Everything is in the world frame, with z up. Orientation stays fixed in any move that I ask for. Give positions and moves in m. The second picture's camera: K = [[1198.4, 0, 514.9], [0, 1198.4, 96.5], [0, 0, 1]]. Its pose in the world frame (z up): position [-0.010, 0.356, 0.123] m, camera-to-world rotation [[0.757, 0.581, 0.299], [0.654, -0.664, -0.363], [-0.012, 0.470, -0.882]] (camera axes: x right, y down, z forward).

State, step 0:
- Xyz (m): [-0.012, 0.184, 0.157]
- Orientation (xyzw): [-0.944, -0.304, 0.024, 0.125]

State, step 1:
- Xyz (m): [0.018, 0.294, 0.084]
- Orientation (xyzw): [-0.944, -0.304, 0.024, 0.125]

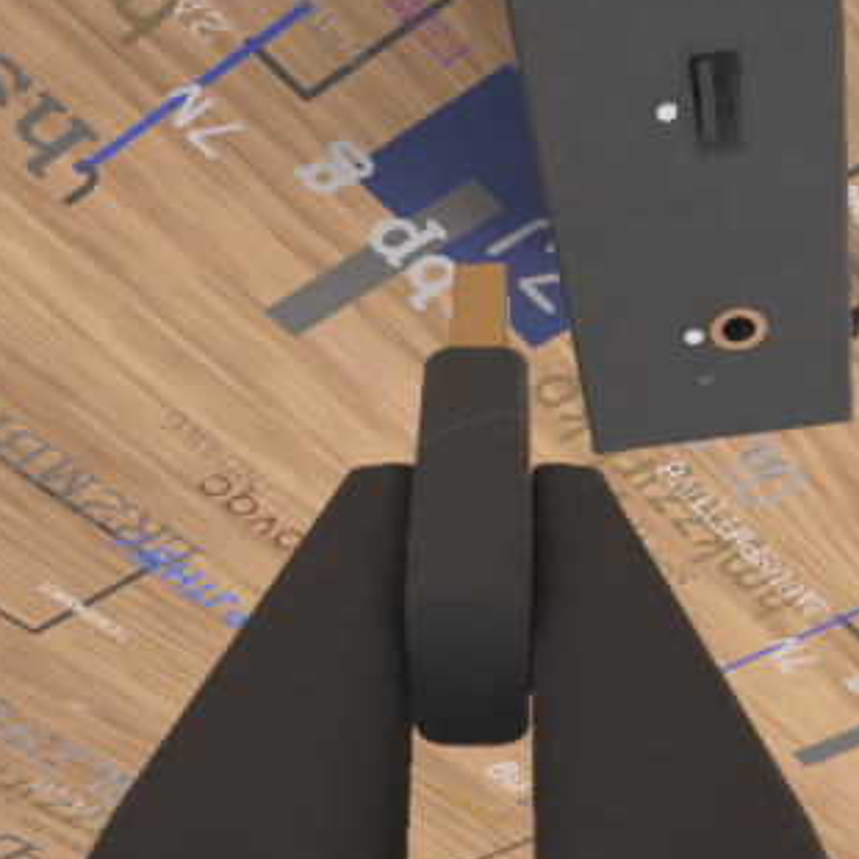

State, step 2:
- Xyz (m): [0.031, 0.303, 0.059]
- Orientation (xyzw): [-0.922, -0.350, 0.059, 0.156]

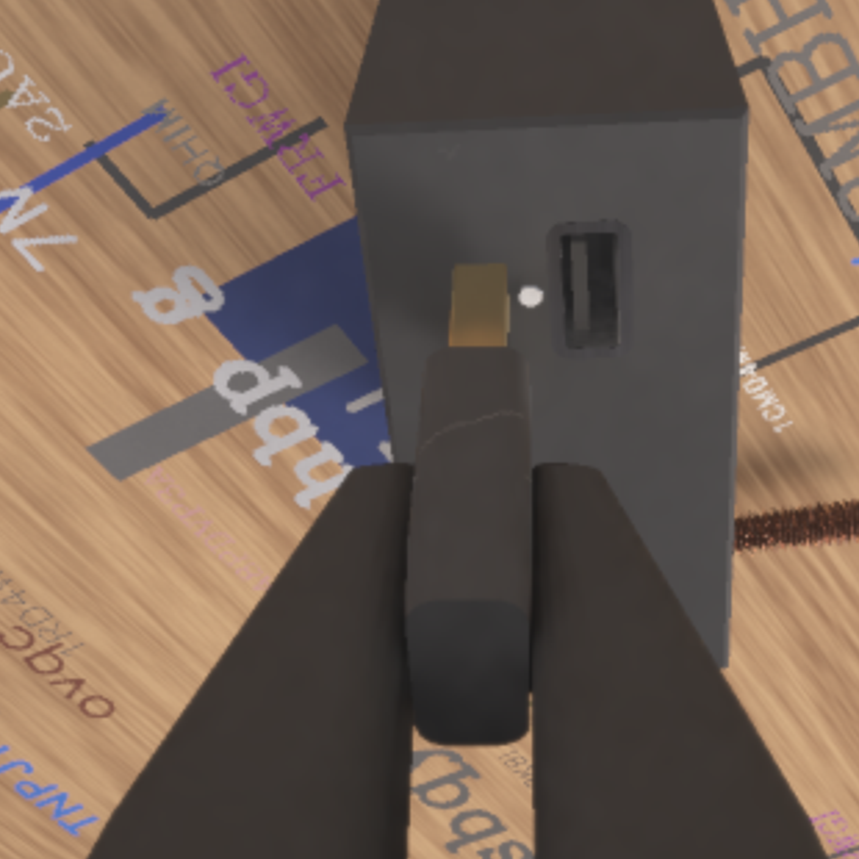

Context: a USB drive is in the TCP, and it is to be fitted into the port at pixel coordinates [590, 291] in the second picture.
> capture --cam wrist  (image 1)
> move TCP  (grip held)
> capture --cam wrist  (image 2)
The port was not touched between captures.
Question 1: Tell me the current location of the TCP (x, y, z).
[0.031, 0.303, 0.059]
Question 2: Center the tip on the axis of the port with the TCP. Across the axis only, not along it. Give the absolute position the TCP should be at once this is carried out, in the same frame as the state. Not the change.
[0.037, 0.310, 0.059]
